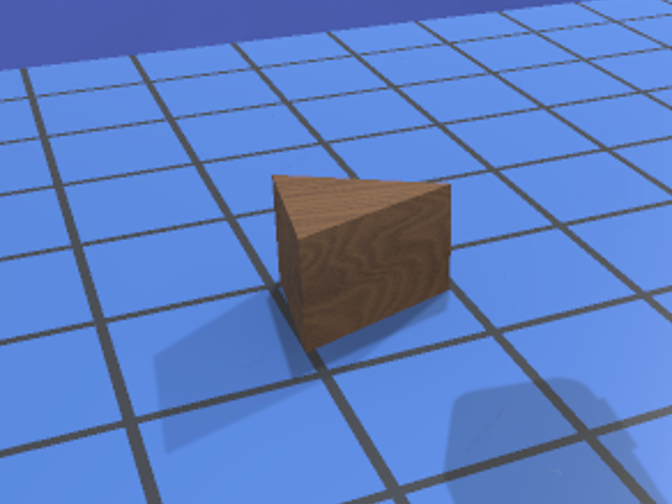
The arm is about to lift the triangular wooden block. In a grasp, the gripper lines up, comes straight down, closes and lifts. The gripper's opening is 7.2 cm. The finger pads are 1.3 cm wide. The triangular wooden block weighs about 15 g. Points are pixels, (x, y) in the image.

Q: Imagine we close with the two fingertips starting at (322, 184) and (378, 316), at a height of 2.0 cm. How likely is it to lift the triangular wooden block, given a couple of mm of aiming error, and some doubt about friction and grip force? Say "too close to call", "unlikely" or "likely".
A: likely
